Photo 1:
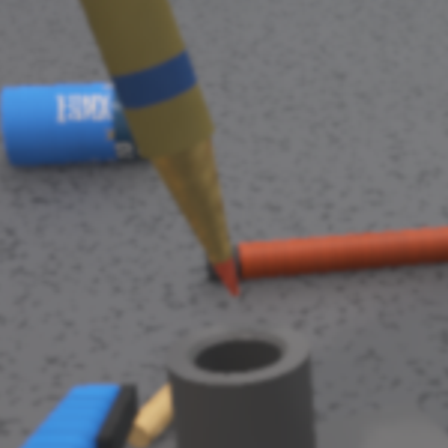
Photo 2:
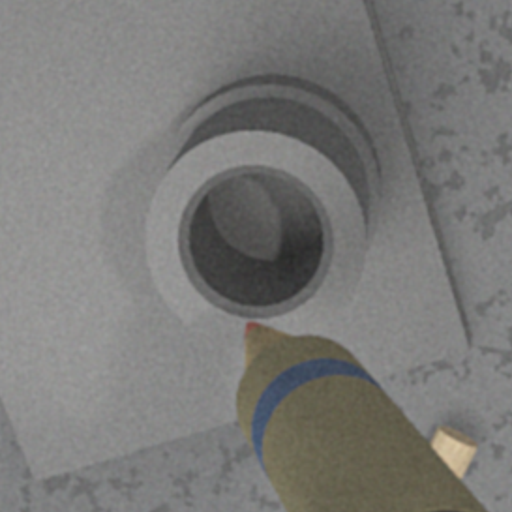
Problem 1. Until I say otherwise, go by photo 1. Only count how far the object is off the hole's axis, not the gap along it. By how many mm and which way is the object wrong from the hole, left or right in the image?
1 mm right

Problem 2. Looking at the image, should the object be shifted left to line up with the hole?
Yes

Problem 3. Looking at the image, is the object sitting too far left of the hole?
No

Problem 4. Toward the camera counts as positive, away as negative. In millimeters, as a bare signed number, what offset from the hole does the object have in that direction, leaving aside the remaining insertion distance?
-10

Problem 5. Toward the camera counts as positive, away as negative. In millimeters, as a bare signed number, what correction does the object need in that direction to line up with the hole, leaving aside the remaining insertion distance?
10

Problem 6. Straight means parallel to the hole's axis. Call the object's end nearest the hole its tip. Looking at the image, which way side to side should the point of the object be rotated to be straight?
Left

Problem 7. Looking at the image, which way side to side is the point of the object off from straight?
Right

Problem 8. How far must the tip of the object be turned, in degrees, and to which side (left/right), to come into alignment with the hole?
14 degrees, left
